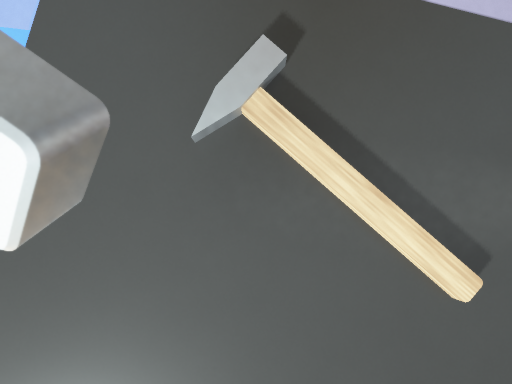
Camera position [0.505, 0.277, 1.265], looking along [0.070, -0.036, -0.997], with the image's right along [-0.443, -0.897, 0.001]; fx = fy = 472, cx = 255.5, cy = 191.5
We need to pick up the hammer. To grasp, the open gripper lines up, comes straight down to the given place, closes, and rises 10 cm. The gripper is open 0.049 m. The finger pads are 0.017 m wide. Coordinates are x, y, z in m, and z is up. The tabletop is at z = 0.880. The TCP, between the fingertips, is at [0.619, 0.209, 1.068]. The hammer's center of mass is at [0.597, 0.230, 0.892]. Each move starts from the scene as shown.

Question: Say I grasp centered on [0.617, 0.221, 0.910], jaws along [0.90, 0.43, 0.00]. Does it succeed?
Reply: No

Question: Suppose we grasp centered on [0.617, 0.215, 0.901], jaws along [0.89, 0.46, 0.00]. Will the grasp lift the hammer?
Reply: Yes

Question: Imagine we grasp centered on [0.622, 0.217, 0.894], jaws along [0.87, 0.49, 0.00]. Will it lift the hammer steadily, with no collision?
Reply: Yes

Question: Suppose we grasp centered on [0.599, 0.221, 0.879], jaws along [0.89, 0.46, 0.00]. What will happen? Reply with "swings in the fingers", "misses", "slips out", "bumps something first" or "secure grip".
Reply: bumps something first

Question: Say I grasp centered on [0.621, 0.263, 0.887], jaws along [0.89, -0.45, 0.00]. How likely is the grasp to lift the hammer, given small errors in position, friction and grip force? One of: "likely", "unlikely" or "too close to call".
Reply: unlikely

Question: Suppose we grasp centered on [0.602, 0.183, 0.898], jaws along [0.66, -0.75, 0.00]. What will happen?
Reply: The fingers miss it, and close on air.
